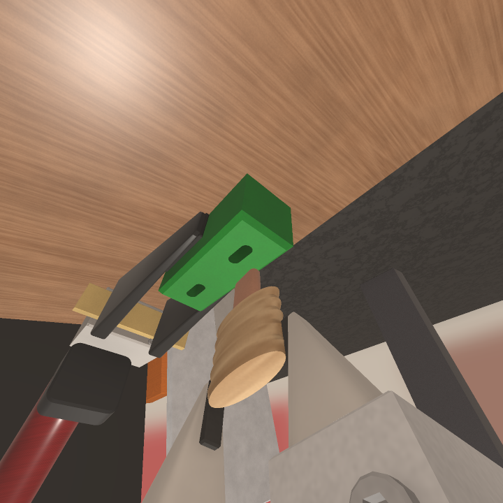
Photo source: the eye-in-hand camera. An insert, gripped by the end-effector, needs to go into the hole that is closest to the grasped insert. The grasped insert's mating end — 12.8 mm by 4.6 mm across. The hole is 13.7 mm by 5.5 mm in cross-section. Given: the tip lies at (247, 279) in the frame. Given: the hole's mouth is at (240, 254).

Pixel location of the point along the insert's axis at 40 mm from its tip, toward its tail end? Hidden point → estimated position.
(245, 363)
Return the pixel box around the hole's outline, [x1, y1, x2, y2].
[228, 245, 252, 263]
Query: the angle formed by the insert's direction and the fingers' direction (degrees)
0°
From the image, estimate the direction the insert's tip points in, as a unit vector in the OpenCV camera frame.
[0.00, -0.47, 0.89]
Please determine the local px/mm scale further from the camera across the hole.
1.6
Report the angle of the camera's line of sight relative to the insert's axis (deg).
34°
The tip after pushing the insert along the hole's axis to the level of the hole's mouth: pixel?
(249, 257)
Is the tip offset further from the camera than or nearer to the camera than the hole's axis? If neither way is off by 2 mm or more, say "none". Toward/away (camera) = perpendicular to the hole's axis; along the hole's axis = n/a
none
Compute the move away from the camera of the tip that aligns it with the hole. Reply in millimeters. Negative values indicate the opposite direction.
-1
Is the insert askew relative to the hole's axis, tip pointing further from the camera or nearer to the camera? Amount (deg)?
Further, 18°
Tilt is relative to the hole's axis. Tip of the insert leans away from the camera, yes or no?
Yes
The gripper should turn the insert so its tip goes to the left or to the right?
So the tip goes to the right.
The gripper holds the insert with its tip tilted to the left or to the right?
The tip is tilted to the left.
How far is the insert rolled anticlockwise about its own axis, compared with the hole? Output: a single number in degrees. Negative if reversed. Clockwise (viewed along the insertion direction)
0
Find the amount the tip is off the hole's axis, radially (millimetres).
4 mm
